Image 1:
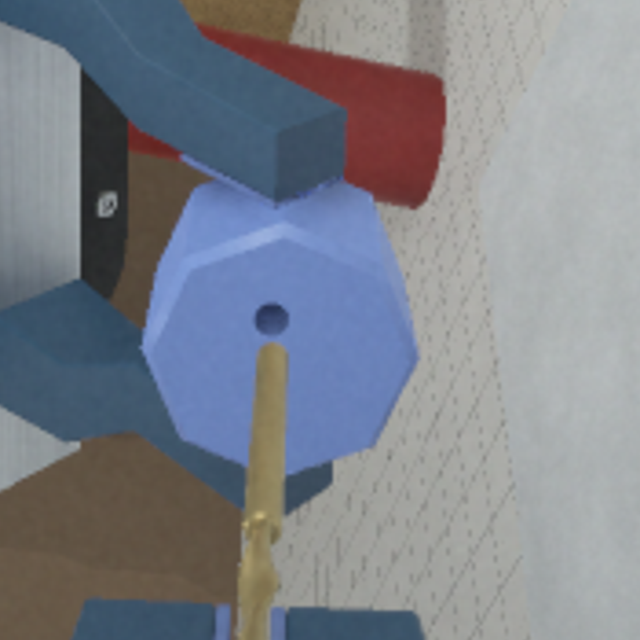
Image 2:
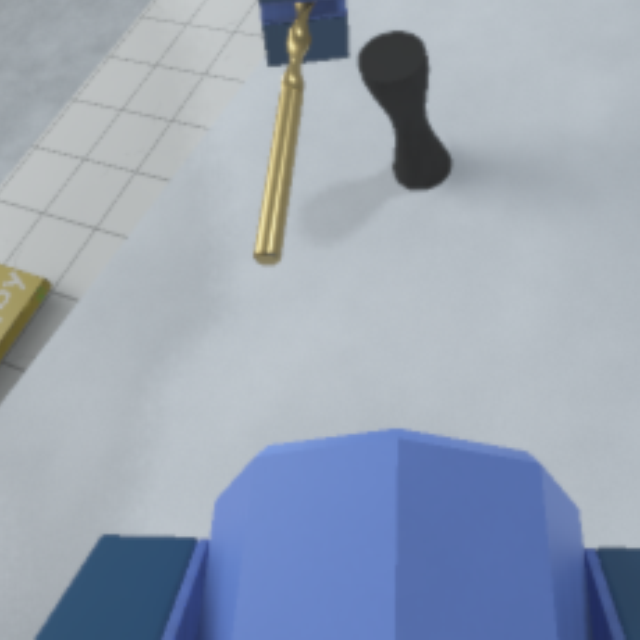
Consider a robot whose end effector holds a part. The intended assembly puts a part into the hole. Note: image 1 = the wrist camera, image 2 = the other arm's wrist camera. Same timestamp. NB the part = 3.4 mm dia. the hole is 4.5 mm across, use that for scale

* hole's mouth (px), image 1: [271, 320]
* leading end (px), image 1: [273, 355]
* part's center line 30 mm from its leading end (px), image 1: [259, 586]
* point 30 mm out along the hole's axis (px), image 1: [270, 488]
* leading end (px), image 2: [266, 260]
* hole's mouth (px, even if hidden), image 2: [343, 484]
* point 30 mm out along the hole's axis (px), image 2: [357, 214]
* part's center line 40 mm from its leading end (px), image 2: [304, 10]
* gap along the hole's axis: 24 mm
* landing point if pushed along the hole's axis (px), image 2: [237, 482]
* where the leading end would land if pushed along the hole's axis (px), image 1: [273, 242]
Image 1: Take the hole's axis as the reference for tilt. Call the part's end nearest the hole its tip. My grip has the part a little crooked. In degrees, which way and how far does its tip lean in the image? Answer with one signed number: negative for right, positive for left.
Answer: -2°
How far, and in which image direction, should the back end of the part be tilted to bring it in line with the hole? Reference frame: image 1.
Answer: 2° to the right
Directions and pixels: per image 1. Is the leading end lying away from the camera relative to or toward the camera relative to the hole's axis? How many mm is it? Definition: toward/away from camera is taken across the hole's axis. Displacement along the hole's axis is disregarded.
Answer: toward, 10 mm
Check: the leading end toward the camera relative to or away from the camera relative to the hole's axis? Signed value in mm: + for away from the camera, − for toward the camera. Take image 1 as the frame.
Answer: -10
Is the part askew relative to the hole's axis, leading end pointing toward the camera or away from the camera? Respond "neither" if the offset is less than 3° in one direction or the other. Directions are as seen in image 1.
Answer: neither
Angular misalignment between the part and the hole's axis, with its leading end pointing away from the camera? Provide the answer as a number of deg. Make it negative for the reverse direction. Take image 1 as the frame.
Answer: -1
